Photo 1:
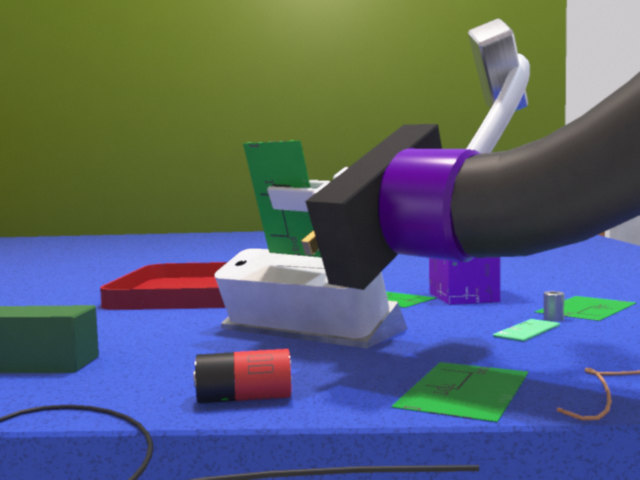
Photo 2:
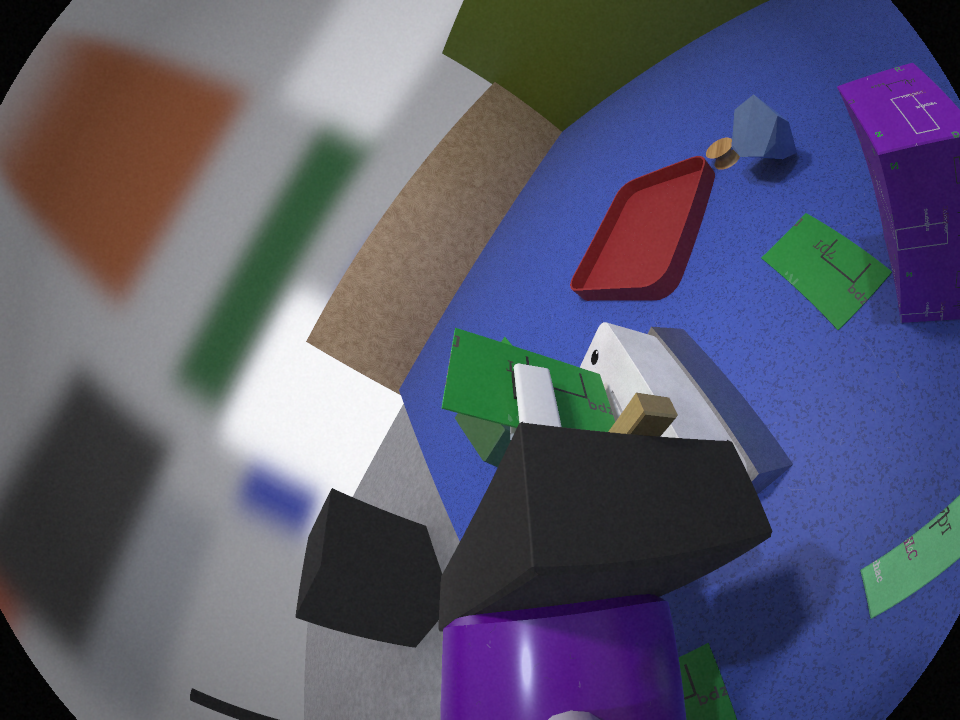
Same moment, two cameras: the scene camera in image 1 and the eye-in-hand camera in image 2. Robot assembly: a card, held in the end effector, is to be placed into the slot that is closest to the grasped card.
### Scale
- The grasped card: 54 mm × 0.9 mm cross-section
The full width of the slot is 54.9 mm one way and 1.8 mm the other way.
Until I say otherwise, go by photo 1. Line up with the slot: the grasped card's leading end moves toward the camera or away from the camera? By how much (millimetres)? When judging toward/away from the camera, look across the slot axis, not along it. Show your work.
Photo 1: tip at [296, 255], slot at [307, 267]
Photo 2: tip at [611, 409], slot at [627, 424]
Let g be the gap along the axis, d the offset away from photo 1's camera, and s the offset to the right in photo 1
s ≈ -5.3 mm
In photo 1 it looks 10.6 mm out along the axis: 0.9 g + 0.44 d = 10.6
In photo 2 it looks -6.5 mm across the axis (down is positive): -1.0 d + 0.02 s = -6.5
Solving: g = 8.7 mm, d = 6.4 mm
So: toward, 6.4 mm
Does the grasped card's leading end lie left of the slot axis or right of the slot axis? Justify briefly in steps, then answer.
Tip at [296, 255], slot at [307, 267]
Gap along the axis ≈ 8.6 mm
Pushed straight in, it lands at [299, 265]
Its miss has a component of 7.2 px left
Scale that way ≈ 1.36 px/mm
Offset = 7.2 / 1.36 = 5.3 mm
So: left
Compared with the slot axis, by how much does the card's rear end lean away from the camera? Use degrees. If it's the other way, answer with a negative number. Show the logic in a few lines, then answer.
If it were straight, the card would be seen about 65° from end-on
It's seen about 70° from end-on
Its rear end leans 70 - 65 = 5° away from the camera, so its tip points toward the camera
So: +5
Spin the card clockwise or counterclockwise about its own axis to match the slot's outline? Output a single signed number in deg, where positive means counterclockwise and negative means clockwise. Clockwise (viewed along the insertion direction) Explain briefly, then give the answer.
Across its tip, its midline runs from [270, 253] to [323, 258]
Matched to the slot, that would run from [268, 254] to [325, 256]
So it's rolled about 6° clockwise
So: +6
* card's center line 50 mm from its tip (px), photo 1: [281, 191]
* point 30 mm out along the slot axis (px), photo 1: [297, 231]
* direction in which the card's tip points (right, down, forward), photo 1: [0.19, 0.92, 0.33]
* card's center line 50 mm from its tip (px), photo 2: [524, 384]
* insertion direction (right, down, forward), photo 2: [0.97, 0.20, 0.15]
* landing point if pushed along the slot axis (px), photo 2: [624, 411]
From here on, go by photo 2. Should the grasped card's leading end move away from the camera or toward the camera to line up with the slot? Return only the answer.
toward
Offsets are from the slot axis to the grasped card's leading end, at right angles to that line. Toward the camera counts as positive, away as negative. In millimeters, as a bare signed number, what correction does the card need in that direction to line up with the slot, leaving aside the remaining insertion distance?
5.3
